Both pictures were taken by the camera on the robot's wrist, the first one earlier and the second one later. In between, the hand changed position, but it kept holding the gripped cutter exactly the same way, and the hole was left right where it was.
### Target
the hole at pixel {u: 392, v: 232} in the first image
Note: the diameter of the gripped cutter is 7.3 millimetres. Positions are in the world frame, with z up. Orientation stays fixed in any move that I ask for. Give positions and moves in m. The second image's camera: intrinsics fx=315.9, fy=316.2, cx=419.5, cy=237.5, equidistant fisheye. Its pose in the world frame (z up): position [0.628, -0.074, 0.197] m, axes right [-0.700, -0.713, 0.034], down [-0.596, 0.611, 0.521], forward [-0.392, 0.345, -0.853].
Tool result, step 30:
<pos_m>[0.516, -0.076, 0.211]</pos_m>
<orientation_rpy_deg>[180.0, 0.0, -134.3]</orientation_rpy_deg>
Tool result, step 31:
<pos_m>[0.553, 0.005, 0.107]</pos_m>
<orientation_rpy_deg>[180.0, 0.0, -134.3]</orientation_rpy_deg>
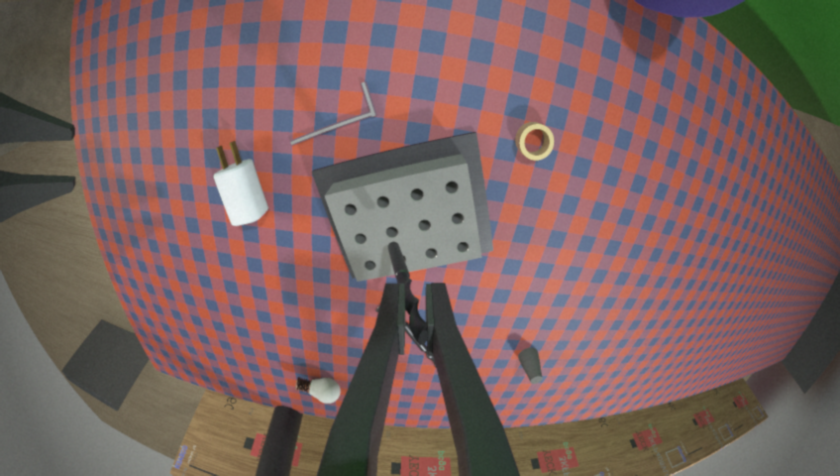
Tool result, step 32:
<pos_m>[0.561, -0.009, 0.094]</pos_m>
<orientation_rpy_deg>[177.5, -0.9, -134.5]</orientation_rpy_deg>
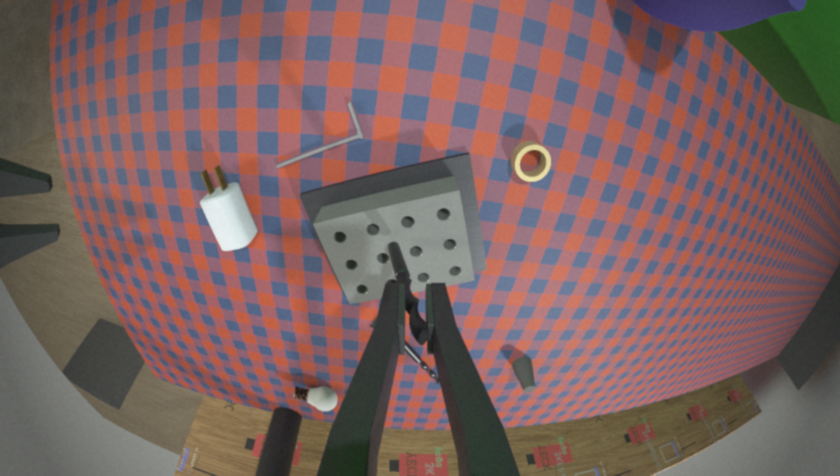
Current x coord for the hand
0.561 m
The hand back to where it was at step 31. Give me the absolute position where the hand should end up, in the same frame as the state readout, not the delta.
[0.553, 0.005, 0.107]
